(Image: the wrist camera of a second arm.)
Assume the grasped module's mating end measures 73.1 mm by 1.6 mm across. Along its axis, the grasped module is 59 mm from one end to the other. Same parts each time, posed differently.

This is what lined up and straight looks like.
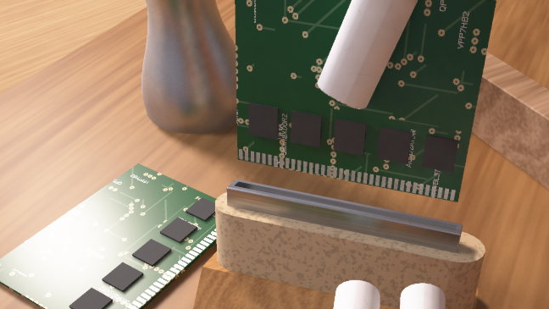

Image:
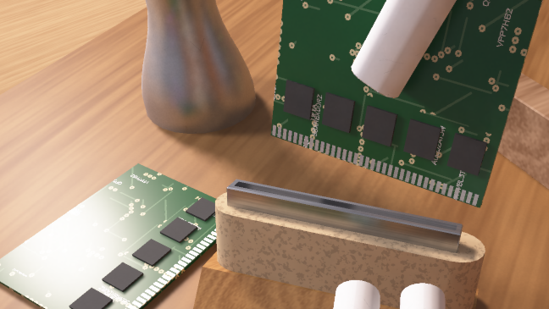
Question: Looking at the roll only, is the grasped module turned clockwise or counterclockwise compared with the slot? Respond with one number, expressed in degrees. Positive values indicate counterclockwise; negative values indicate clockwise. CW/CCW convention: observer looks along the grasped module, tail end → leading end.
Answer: -10.7
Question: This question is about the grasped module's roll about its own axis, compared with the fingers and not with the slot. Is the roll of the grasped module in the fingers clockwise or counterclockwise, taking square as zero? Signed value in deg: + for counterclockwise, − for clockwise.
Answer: -4.0
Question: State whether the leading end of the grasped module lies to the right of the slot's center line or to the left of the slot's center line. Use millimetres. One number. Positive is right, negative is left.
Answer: 8
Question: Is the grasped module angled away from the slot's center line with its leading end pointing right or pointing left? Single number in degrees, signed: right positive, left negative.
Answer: -4.3
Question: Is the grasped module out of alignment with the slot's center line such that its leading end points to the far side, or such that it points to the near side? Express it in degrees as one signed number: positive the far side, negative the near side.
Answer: 0.0
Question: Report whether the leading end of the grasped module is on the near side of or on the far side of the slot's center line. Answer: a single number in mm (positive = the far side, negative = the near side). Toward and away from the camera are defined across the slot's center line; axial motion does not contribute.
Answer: -1
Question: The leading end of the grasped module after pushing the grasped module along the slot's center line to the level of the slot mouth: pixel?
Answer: [366, 208]

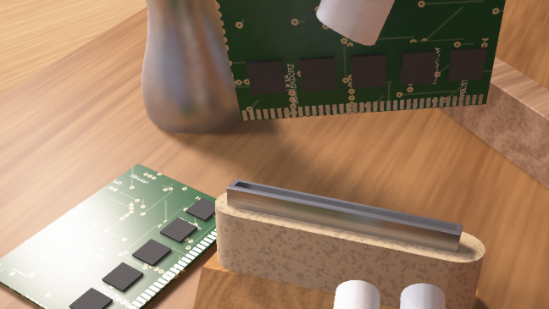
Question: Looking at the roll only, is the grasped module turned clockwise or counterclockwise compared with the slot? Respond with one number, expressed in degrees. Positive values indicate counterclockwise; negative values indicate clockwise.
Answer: 21.6
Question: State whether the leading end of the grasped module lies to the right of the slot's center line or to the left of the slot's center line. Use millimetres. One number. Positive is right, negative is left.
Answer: 5
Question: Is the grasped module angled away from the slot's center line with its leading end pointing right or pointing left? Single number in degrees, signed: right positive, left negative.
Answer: 4.9
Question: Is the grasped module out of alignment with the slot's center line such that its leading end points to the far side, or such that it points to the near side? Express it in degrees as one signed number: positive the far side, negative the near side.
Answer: 20.5
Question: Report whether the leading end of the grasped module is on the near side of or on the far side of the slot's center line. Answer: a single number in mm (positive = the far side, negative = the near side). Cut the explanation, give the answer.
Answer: -1
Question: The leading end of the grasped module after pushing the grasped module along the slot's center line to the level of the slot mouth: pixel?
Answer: [357, 208]

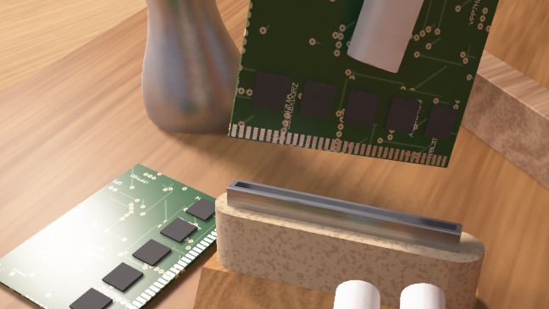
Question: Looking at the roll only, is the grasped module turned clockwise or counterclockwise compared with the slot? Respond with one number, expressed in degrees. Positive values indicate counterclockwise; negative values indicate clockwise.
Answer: 33.6
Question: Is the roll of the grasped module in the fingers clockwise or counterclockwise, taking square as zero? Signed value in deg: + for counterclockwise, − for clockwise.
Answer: 0.1
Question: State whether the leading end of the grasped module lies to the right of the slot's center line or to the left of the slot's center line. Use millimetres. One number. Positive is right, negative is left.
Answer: 0
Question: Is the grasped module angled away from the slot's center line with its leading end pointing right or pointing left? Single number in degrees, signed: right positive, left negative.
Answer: -8.5
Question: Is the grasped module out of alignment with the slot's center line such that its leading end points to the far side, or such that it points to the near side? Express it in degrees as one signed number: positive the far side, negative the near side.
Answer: -7.2
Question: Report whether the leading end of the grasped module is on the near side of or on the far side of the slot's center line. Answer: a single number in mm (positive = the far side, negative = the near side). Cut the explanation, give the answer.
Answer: 0
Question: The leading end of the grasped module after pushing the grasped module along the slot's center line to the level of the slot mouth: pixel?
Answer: [342, 205]
